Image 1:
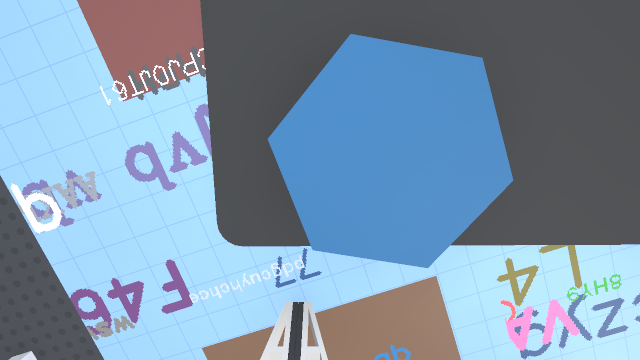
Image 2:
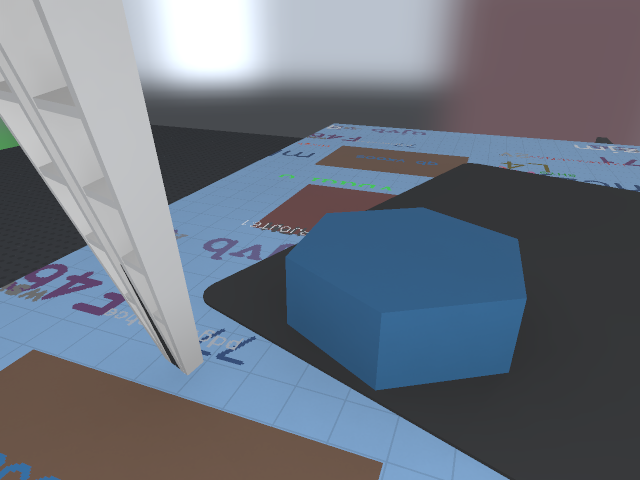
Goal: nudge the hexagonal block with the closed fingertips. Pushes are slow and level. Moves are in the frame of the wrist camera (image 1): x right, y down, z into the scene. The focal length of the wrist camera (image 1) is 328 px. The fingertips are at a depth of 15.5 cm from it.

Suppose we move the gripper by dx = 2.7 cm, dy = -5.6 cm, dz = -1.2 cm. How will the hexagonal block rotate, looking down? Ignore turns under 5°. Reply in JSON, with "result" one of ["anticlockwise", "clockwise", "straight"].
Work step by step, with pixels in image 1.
The push goes from [298, 306] to [359, 187].
In image 1, it goes mostly up.
The center of mass is at [384, 154]. Projected to the push's height, it's at [380, 151].
The push's line passes through the center of mass.
Pushing up, through the center of mass, slides it with almost no turn.
Answer: {"result": "straight"}

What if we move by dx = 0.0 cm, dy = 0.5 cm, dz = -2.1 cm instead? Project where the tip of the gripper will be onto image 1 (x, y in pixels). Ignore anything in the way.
[295, 337]
